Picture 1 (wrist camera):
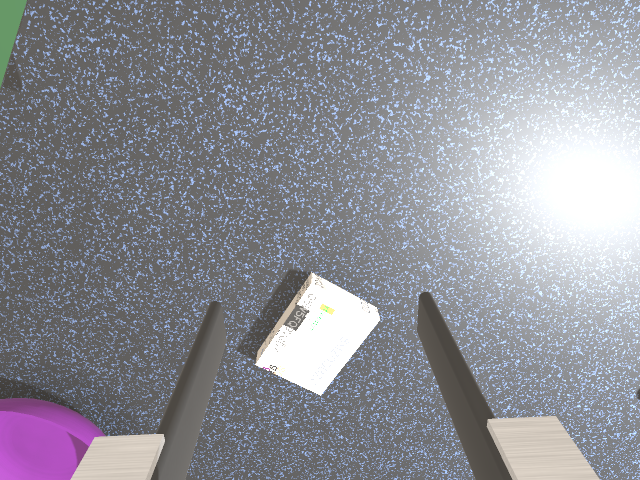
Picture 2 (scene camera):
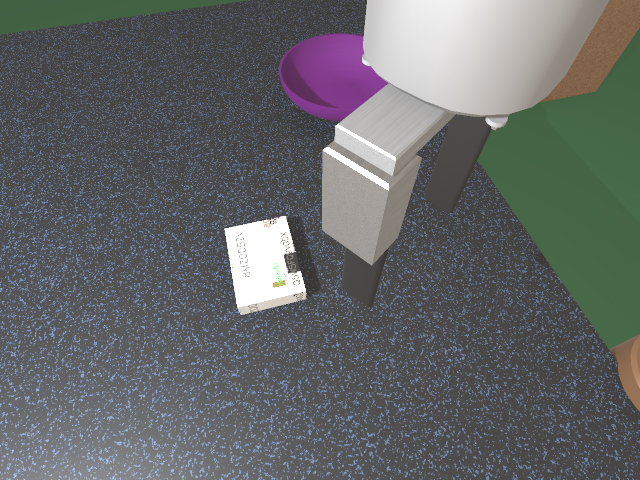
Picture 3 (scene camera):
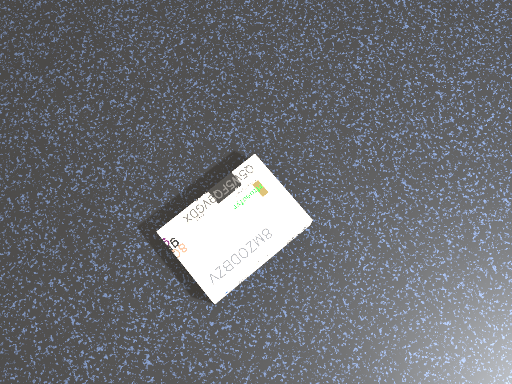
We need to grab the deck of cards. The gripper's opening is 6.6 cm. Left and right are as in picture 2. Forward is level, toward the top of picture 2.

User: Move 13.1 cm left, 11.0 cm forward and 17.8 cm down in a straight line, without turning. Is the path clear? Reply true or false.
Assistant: false
